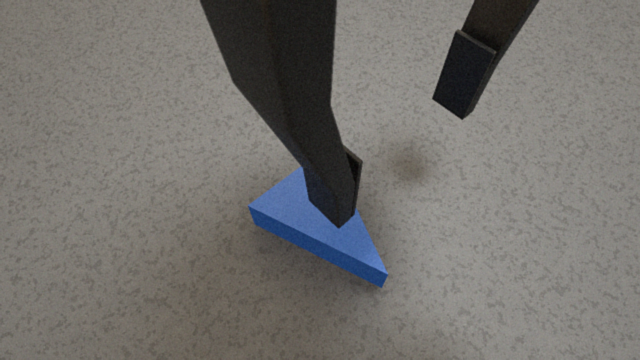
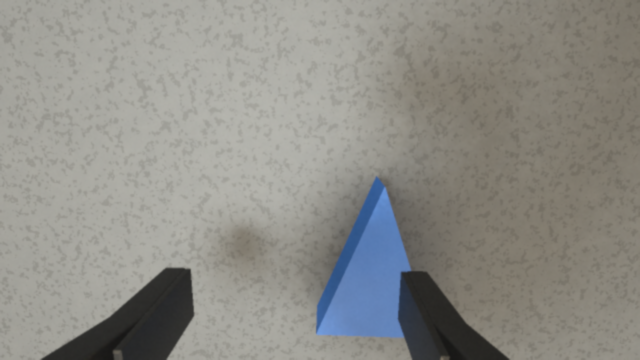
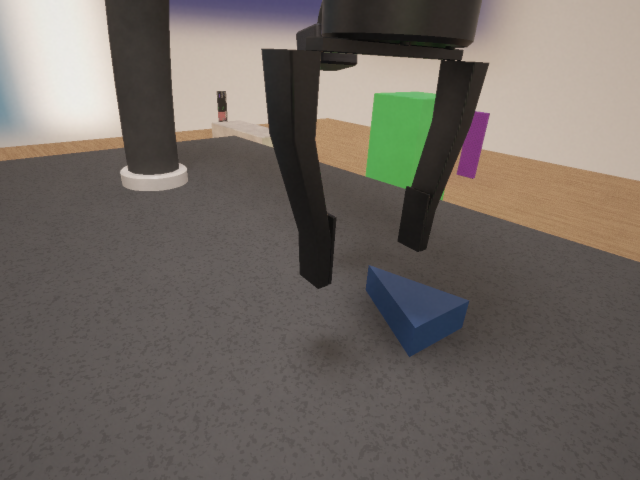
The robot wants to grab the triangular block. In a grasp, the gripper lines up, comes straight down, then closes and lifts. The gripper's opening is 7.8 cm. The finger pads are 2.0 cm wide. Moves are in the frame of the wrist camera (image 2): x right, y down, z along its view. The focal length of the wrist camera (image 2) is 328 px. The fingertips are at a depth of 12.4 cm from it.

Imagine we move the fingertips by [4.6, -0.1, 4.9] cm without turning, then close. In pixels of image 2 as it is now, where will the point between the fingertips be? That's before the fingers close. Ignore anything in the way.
[389, 259]

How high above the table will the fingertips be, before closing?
0.7 cm

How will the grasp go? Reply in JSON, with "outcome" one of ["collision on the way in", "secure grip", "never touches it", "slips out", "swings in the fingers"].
{"outcome": "secure grip"}

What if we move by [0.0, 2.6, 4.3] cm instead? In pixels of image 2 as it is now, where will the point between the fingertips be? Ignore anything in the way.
[301, 315]
